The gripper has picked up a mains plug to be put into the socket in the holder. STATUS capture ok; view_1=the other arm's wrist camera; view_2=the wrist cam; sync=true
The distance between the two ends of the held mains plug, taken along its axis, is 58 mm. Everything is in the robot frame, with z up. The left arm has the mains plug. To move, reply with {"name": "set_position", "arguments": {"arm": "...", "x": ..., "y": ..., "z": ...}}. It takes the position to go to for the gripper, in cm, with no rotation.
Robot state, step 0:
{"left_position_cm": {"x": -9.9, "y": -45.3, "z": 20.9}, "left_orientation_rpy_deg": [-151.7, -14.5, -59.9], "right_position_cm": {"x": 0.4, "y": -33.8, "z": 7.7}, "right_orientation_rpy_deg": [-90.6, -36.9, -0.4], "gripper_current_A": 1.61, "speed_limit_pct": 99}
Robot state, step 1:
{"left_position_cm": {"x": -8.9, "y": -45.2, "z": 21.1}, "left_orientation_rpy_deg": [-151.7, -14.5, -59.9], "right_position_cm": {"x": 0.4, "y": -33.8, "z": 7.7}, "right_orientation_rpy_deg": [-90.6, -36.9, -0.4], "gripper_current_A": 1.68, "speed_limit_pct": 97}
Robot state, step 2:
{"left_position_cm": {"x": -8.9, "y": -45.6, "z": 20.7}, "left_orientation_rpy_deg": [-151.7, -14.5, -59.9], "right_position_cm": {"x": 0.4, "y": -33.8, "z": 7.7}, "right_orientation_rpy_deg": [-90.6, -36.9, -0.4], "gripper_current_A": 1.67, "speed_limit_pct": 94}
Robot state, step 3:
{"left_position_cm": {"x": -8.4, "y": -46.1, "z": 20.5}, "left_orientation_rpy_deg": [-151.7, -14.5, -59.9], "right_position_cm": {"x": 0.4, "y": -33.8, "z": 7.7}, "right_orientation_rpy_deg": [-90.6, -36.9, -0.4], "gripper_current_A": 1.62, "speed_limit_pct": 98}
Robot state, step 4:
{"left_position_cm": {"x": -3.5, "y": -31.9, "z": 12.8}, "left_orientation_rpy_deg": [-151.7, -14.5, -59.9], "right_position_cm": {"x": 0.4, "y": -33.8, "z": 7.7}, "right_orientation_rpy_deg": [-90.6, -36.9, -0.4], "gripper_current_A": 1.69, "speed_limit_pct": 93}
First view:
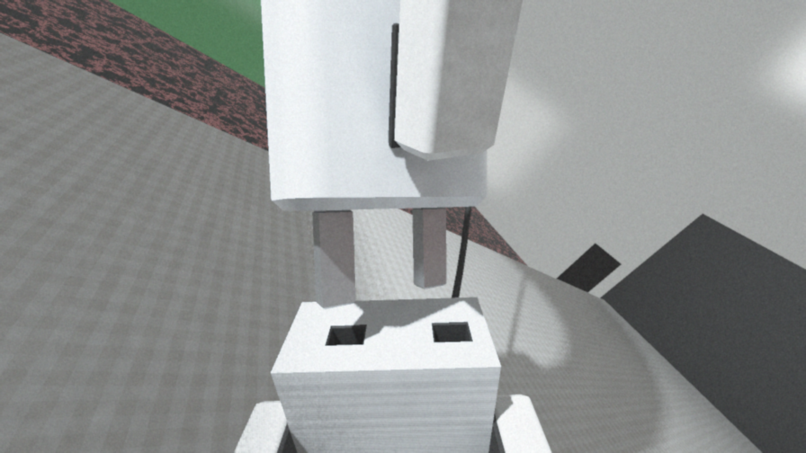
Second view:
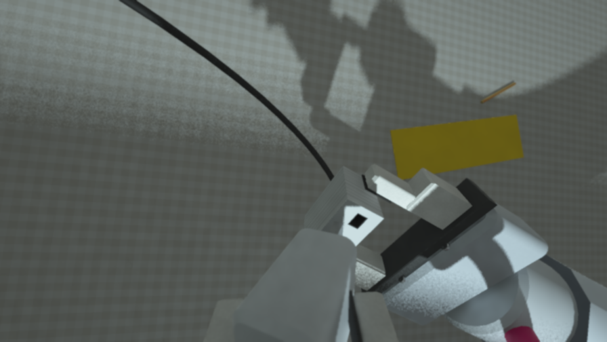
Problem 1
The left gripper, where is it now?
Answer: {"x": -3.5, "y": -31.9, "z": 12.8}
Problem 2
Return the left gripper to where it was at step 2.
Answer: {"name": "set_position", "arguments": {"arm": "left", "x": -8.9, "y": -45.6, "z": 20.7}}
